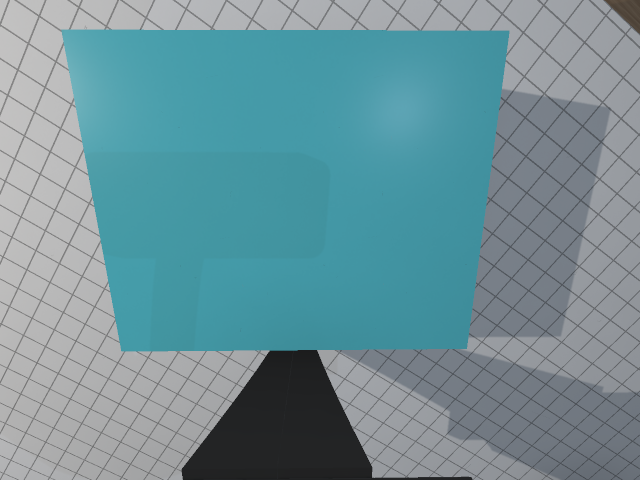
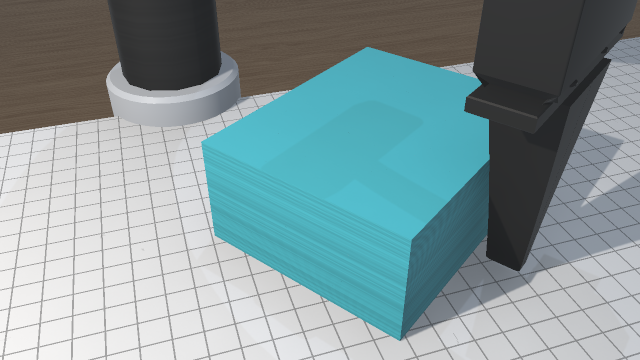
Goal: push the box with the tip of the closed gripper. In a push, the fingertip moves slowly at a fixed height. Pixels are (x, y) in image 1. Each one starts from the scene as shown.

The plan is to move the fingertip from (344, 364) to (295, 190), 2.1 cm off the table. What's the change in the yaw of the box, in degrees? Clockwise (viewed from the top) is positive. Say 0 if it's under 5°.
0

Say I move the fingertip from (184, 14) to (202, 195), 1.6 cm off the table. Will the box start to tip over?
No

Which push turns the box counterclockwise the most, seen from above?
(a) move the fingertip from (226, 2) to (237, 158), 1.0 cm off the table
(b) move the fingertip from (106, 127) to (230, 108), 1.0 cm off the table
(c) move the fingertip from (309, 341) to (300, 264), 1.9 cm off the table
(a)

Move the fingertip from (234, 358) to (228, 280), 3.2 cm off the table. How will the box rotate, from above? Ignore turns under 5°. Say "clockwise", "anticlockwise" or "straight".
clockwise

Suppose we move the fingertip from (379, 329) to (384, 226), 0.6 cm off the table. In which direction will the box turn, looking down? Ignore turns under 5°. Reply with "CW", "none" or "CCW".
CCW

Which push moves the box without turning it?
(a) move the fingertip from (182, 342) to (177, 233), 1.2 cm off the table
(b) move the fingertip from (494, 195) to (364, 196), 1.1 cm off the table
(b)
